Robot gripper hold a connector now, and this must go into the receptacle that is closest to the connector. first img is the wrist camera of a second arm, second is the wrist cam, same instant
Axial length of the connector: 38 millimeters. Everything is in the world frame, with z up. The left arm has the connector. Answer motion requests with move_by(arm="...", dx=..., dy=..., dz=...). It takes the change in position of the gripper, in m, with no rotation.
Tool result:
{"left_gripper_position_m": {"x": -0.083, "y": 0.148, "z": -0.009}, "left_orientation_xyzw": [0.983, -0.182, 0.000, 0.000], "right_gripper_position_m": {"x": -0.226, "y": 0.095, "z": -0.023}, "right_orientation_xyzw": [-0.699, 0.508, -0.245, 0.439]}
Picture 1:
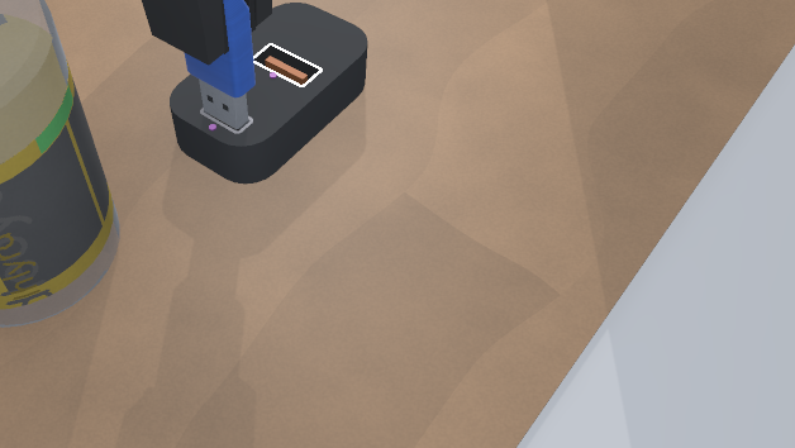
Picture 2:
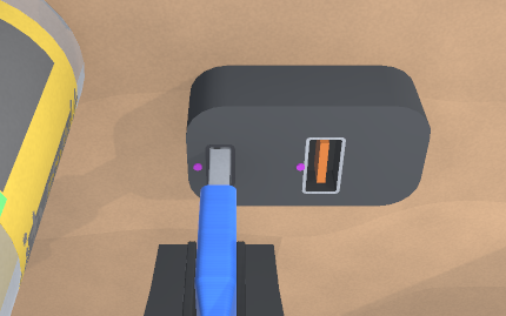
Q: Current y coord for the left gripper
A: 0.148
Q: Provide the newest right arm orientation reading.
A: [-0.699, 0.508, -0.245, 0.439]
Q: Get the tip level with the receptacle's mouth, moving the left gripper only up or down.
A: move_by(arm="left", dx=0.000, dy=0.000, dz=0.000)
